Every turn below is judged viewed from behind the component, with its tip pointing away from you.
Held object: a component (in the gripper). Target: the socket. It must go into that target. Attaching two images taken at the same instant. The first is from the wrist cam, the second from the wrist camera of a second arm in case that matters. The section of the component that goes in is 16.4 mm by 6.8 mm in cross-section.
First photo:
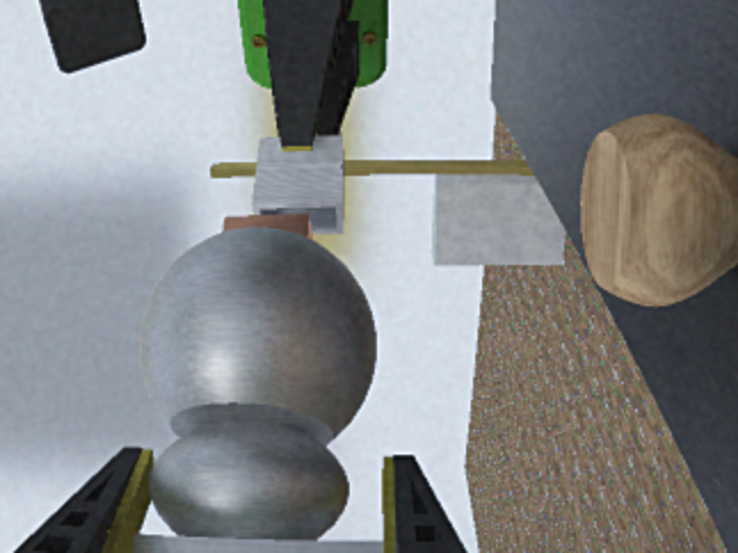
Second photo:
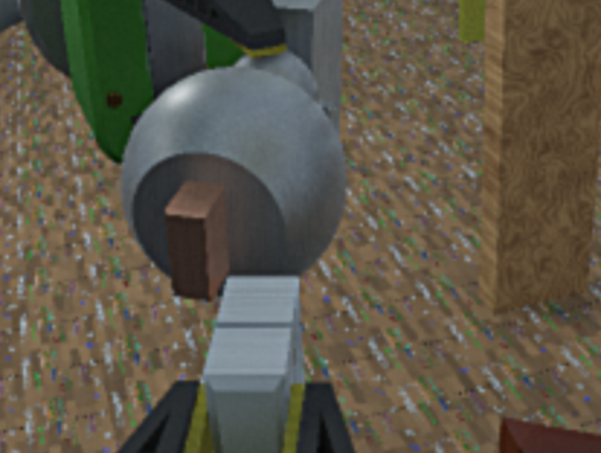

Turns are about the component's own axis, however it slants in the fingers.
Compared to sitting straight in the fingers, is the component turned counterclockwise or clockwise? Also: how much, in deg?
3° counterclockwise
